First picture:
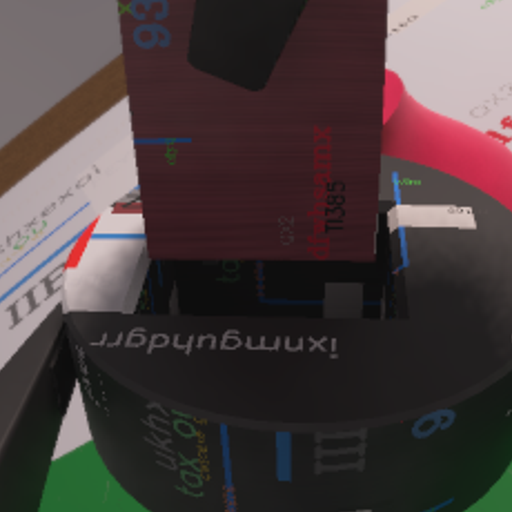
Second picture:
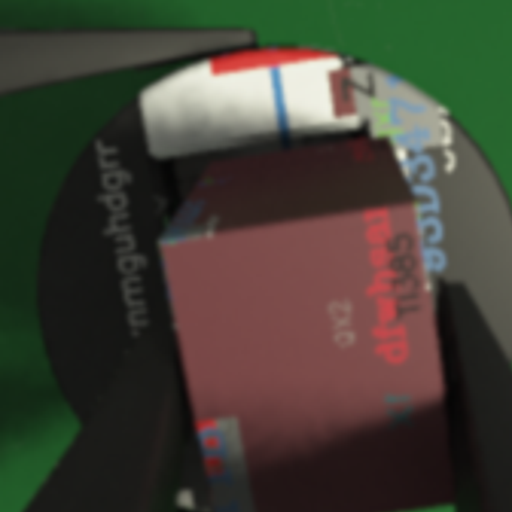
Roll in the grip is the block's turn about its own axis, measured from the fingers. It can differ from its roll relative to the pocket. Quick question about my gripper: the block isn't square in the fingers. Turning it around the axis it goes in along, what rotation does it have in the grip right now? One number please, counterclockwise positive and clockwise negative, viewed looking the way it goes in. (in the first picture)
10°

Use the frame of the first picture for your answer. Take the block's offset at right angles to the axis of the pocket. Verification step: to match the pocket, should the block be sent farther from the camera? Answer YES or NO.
NO

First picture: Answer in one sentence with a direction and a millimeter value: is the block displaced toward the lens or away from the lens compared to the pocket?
It is displaced 7.3 mm away from the lens.

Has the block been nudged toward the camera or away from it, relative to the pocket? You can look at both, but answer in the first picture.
Away from it

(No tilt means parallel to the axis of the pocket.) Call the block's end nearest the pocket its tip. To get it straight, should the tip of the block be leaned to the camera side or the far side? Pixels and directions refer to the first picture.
Lean it 3° to the camera side.
